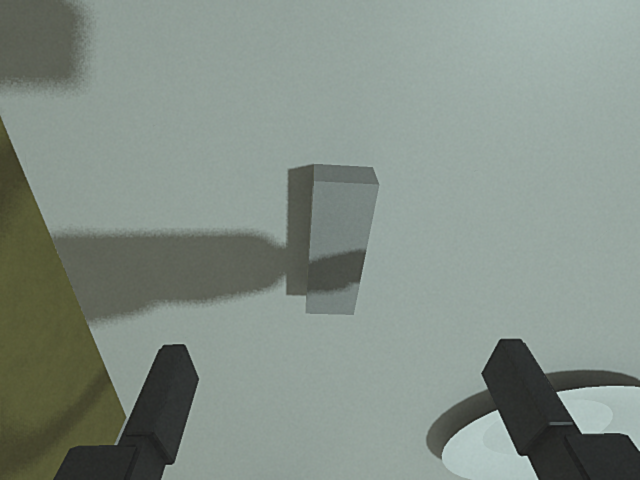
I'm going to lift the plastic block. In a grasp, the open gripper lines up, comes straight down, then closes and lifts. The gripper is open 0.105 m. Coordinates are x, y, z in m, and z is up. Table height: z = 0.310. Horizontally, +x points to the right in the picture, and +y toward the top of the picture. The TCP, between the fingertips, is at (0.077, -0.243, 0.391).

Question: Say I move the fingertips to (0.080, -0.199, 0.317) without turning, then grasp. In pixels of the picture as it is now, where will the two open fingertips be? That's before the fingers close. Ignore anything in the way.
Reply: (225, 160) and (453, 158)

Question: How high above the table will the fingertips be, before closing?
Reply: 0.007 m

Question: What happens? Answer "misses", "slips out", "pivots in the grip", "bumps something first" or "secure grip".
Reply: secure grip

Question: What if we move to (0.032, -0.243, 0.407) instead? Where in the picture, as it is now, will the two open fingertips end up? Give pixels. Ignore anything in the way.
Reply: (33, 409) and (370, 402)

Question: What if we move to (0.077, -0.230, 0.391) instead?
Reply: (184, 340) and (501, 334)

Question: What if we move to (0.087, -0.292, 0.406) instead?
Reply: (235, 464) and (491, 457)

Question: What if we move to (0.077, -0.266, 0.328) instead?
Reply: (236, 282) and (425, 280)
